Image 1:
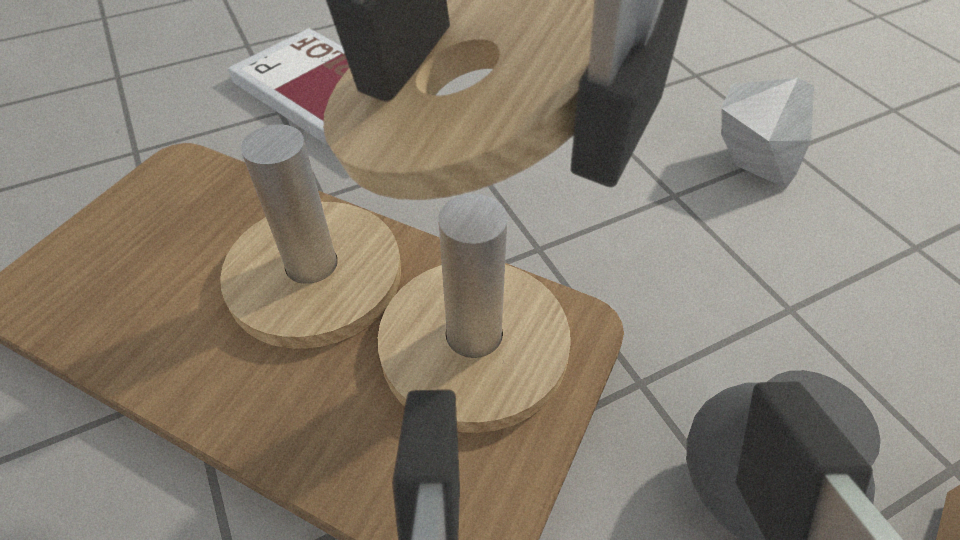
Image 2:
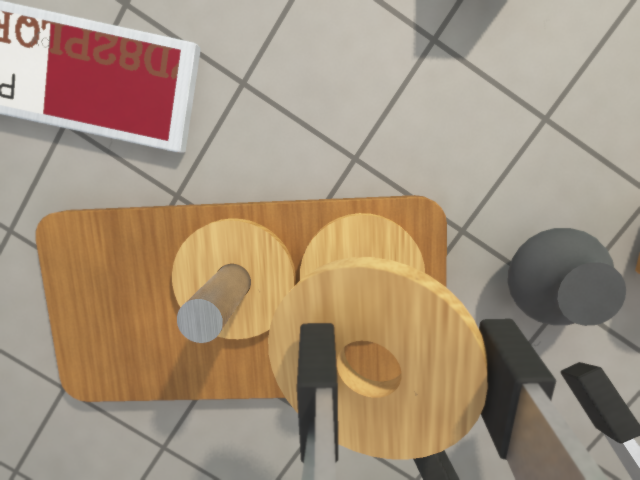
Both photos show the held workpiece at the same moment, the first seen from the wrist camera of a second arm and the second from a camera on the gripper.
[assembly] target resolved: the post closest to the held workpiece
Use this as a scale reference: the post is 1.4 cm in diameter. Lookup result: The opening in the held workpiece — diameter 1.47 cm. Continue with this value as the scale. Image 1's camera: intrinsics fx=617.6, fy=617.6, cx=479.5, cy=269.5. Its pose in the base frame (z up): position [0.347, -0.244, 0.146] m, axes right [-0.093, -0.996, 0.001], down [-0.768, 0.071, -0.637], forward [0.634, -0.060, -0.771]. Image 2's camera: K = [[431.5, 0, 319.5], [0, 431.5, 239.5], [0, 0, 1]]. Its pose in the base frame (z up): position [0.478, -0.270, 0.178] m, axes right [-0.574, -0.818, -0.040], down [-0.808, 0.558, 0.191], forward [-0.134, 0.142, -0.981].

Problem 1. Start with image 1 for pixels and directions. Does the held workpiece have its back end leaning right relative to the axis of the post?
No
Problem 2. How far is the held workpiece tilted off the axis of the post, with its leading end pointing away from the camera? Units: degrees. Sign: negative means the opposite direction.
-1
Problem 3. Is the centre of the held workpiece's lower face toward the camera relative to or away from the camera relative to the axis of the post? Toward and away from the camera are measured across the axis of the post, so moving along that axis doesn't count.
Away
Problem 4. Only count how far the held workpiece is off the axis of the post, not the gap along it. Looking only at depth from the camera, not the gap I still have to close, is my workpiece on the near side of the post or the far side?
It's on the far side.
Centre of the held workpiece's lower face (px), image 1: (469, 95)
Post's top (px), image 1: (472, 217)
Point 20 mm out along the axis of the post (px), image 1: (472, 138)
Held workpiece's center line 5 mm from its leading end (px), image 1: (459, 71)
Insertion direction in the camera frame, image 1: [0.00, 0.64, 0.77]
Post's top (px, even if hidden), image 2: (370, 316)
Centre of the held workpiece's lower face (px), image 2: (374, 354)
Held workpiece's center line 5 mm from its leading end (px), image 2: (369, 367)
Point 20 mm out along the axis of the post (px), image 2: (375, 345)
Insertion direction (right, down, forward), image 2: [0.04, -0.19, 0.98]
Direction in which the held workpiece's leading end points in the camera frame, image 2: [0.34, -0.33, 0.88]
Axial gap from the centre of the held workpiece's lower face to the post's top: 0.0278 m
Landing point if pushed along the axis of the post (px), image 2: (366, 312)
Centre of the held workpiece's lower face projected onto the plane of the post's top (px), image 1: (471, 212)
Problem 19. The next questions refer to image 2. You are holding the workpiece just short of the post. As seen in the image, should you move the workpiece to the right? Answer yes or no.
Yes
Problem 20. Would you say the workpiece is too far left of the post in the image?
Yes
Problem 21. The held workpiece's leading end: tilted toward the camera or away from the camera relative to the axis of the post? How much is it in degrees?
6 degrees toward
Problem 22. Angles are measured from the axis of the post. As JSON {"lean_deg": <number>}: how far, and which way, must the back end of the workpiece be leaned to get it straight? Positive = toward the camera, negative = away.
{"lean_deg": 6}
